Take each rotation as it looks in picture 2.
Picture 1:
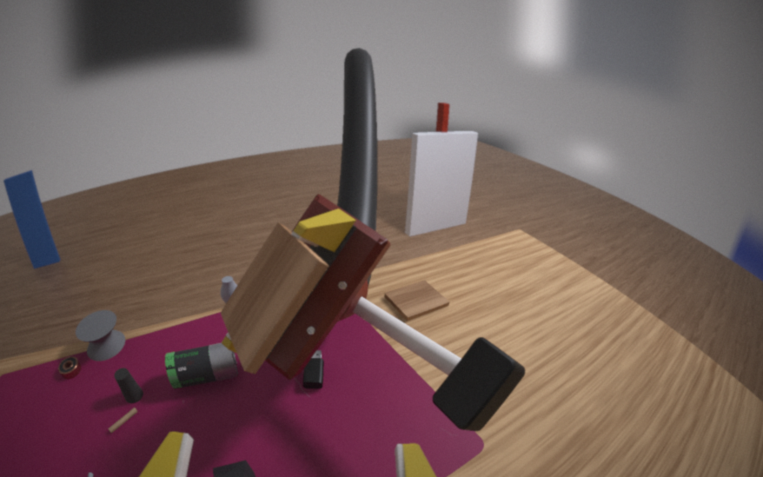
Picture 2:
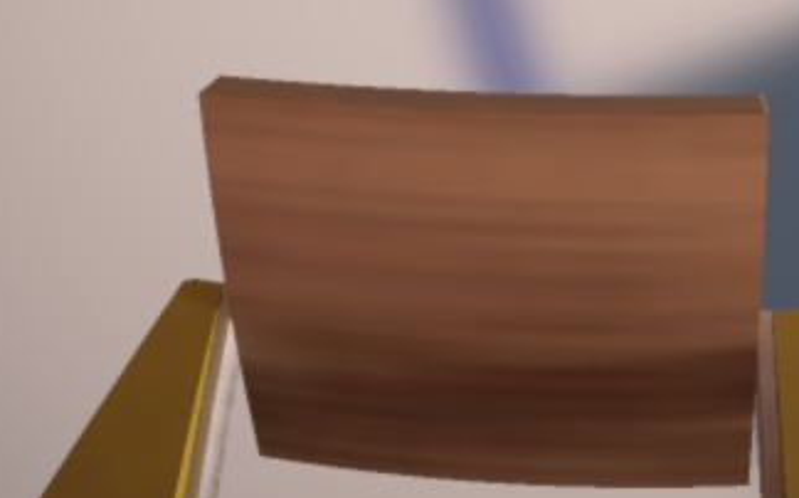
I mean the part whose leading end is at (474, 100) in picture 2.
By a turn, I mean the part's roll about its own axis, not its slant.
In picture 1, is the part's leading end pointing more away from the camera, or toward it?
toward
